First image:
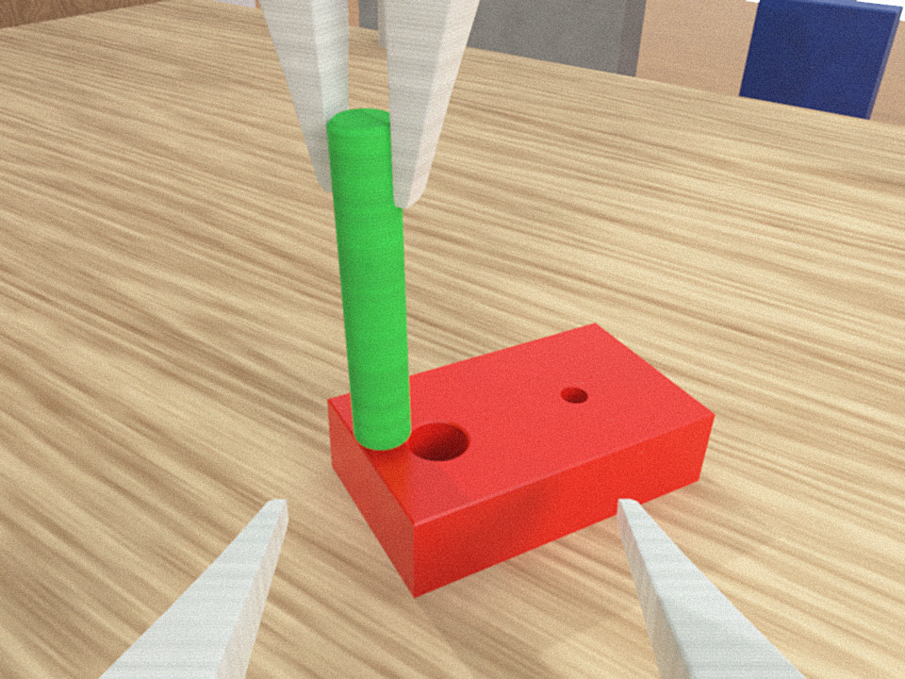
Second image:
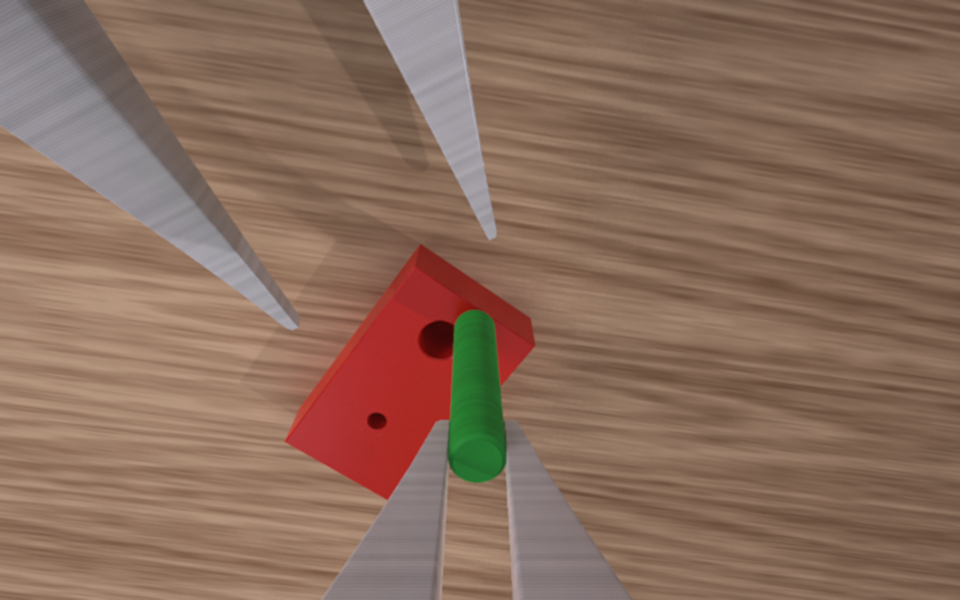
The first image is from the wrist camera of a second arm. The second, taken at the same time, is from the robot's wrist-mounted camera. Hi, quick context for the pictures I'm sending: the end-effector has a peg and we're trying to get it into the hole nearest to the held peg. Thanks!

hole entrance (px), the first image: x=438, y=439
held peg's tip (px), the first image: x=382, y=434
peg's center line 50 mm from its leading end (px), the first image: x=367, y=190
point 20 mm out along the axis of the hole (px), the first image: x=439, y=353
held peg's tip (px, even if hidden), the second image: x=474, y=327
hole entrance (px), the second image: x=440, y=340
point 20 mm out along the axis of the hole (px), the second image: x=436, y=377
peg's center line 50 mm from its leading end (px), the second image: x=476, y=427
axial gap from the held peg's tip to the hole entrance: 1 mm
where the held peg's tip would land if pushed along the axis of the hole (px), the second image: x=474, y=324
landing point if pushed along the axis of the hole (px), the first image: x=382, y=439
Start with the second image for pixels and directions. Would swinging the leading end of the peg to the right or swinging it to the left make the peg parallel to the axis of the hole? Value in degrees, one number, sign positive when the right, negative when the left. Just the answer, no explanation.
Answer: 1
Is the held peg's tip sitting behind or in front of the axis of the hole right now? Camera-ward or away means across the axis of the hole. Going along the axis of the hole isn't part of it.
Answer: in front
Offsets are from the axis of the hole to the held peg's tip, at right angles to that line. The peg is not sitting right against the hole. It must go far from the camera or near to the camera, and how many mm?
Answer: Far from the camera, by 5 mm.
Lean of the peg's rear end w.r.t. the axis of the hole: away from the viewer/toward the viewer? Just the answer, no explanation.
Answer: toward
